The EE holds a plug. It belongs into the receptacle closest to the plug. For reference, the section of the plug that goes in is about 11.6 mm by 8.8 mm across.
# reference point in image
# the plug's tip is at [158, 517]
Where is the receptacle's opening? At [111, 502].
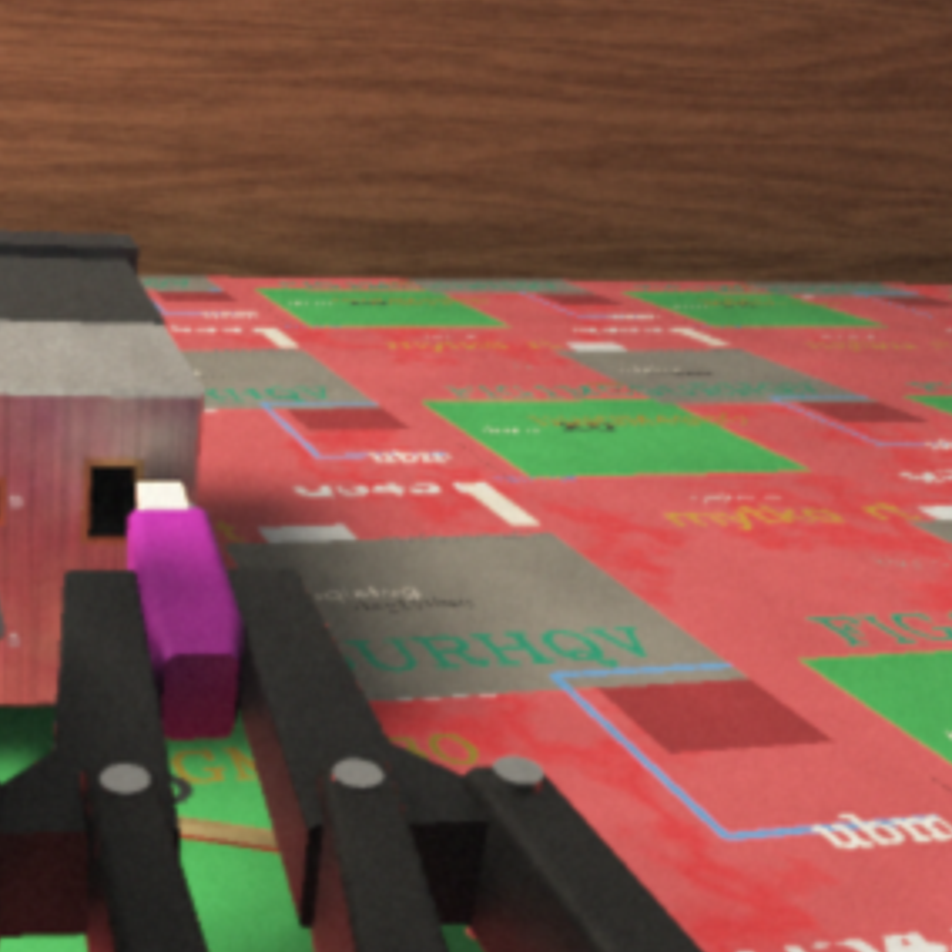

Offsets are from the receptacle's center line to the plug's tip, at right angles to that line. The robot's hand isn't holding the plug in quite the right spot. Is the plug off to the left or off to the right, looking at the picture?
It's off to the right.

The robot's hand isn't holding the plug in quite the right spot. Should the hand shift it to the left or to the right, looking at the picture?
It should shift it to the left.

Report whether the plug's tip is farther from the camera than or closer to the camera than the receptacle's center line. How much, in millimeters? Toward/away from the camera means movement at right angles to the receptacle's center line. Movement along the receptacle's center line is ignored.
2.7 mm farther

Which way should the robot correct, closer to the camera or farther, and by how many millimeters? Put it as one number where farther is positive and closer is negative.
-2.7 mm

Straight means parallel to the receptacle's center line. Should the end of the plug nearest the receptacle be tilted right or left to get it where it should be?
left
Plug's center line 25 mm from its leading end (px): [174, 587]
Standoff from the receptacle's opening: 5.5 mm
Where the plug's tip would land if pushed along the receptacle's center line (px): [153, 505]
